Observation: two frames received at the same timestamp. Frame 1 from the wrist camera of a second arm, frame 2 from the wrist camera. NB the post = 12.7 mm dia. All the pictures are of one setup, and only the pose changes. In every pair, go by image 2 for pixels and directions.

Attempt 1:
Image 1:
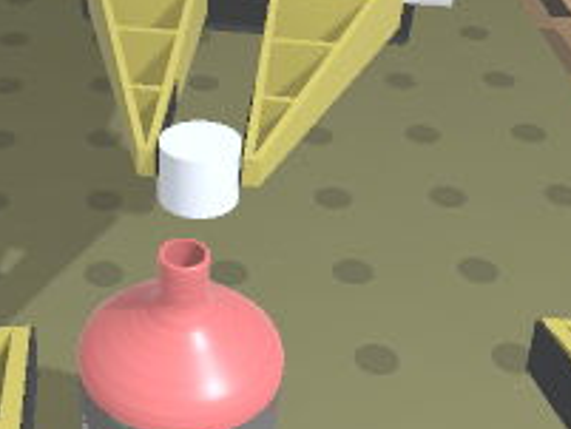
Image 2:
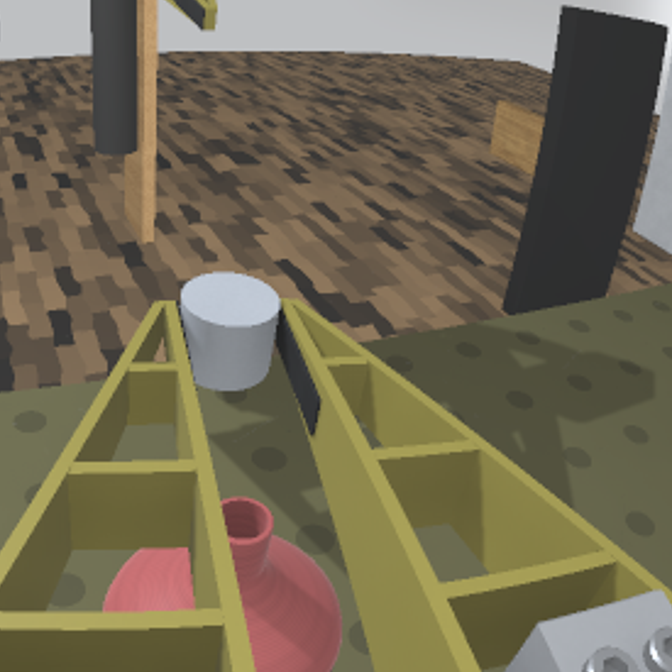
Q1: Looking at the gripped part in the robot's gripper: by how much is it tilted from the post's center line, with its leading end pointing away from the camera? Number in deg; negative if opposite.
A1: 3
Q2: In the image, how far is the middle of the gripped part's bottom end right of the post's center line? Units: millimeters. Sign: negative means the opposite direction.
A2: -7

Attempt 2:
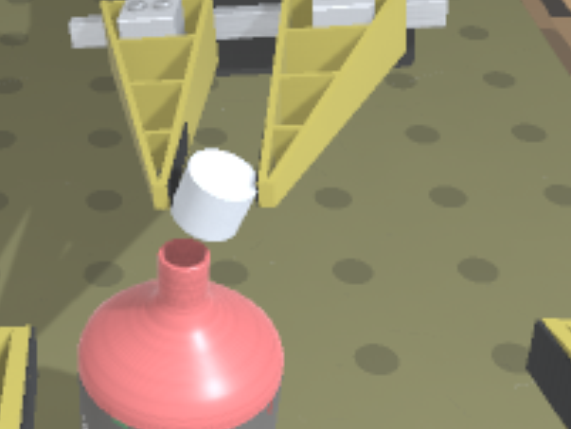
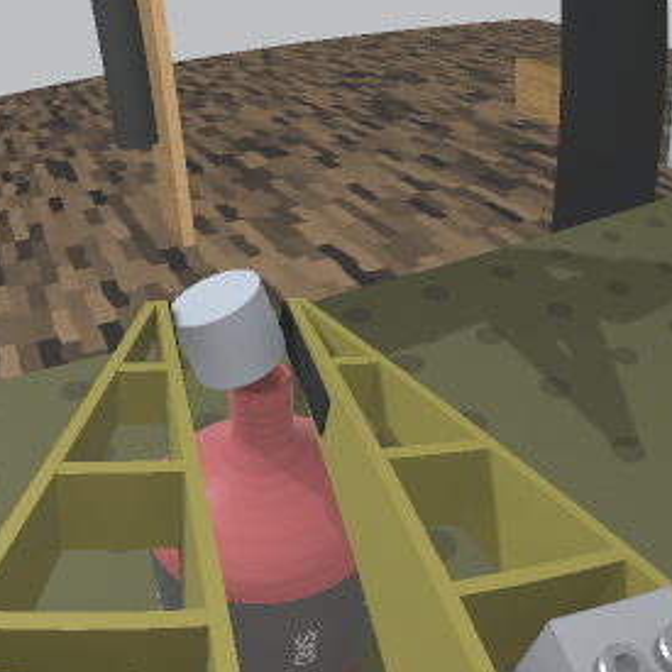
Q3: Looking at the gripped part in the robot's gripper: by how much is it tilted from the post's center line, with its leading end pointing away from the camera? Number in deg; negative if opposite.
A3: -1
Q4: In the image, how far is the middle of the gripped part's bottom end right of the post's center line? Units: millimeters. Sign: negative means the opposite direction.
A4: -3

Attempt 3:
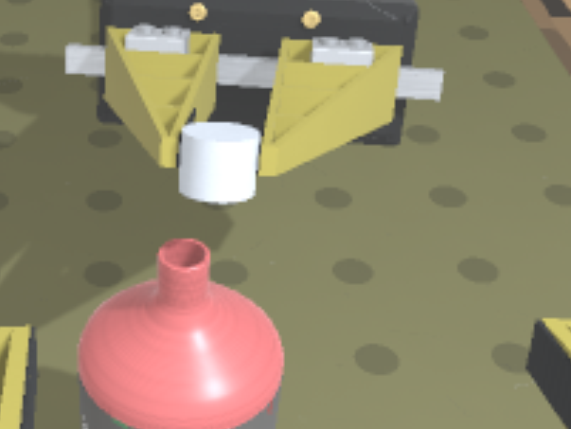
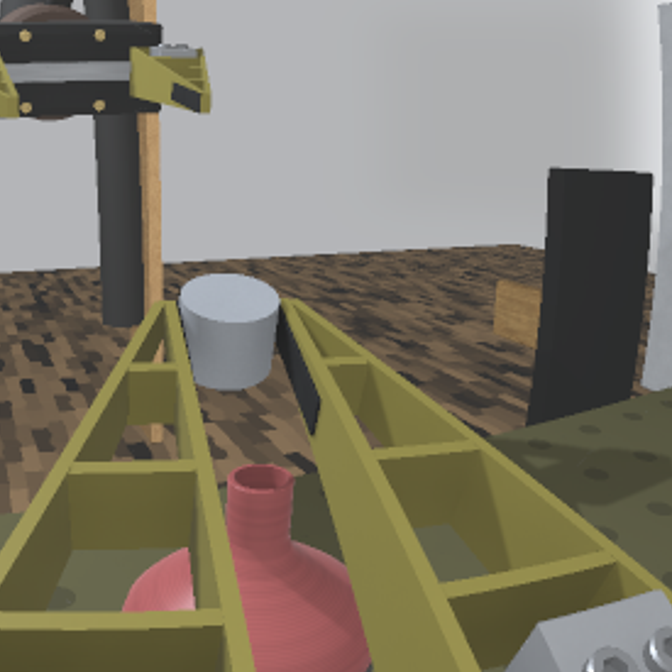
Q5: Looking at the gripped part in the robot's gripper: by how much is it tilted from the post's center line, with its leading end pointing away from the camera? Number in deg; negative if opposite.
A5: 17
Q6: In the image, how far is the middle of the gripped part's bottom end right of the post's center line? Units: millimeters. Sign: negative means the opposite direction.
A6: -8

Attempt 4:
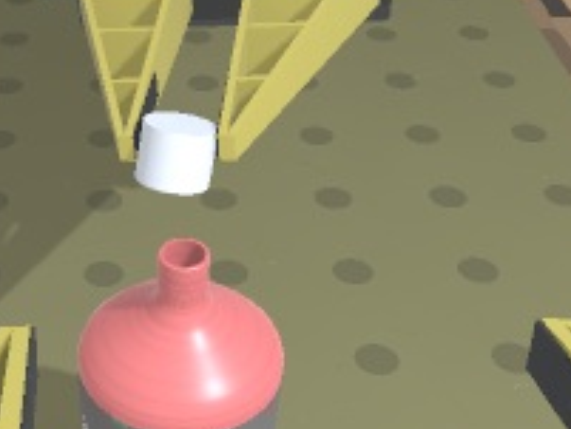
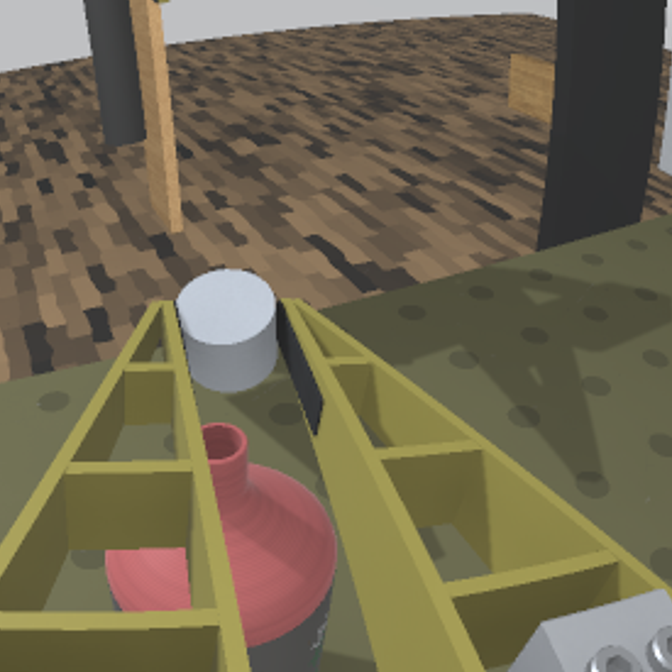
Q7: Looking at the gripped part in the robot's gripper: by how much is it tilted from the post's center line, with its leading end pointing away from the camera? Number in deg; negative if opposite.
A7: 17
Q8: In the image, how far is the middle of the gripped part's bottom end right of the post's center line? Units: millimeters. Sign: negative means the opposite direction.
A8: 4

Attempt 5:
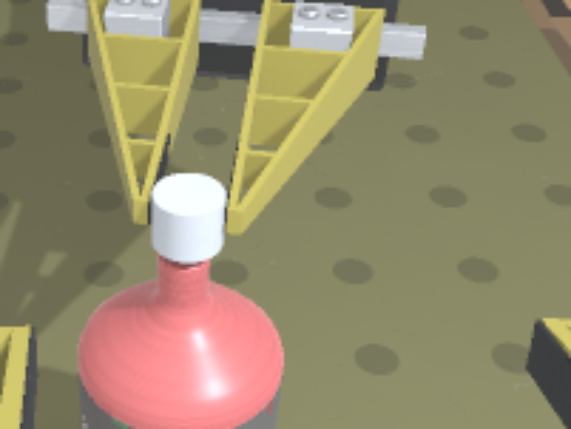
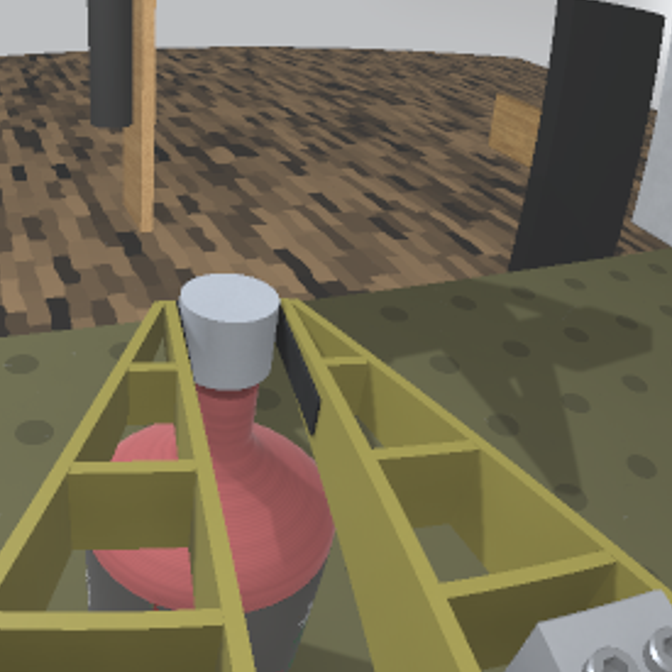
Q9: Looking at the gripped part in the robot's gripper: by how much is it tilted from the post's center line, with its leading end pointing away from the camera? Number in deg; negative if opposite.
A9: 0
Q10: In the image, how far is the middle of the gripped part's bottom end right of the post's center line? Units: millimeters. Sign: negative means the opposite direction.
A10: -1

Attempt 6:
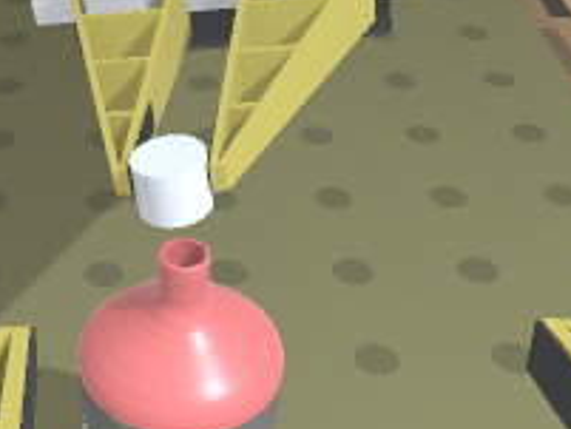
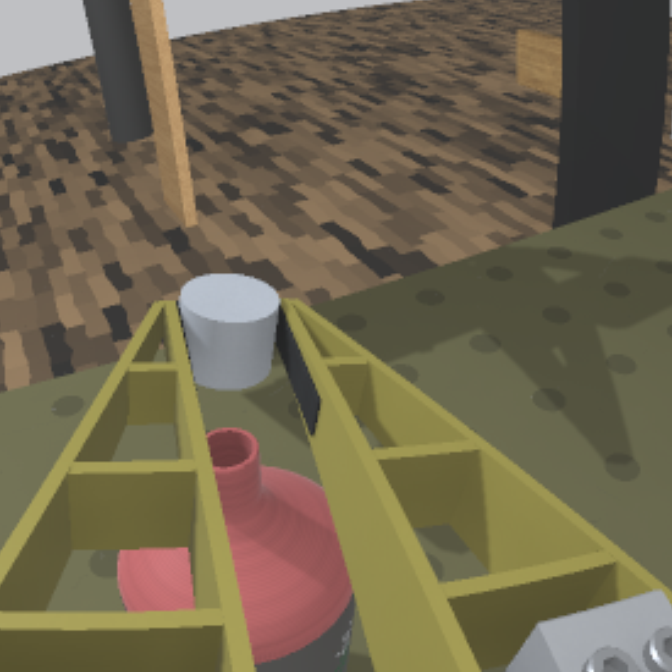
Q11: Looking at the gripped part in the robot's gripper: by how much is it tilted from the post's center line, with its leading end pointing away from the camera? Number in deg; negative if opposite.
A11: -1
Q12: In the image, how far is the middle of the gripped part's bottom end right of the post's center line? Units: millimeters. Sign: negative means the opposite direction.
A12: 1
